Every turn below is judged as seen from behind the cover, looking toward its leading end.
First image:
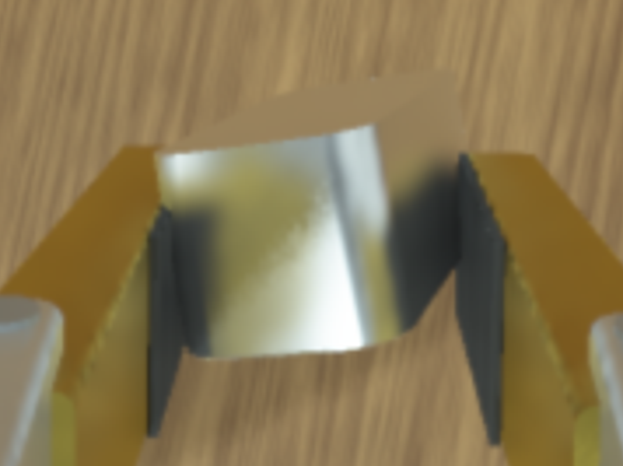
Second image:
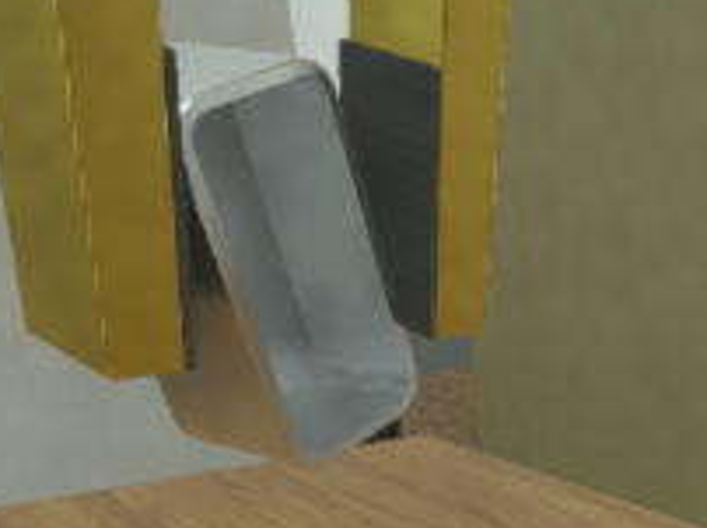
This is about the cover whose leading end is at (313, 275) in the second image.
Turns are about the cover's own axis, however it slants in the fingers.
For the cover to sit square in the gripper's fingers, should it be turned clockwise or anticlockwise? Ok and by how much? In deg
Anticlockwise, 17°
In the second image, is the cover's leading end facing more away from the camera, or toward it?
Toward
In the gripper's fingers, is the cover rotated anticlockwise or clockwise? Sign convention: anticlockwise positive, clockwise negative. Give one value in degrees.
-17
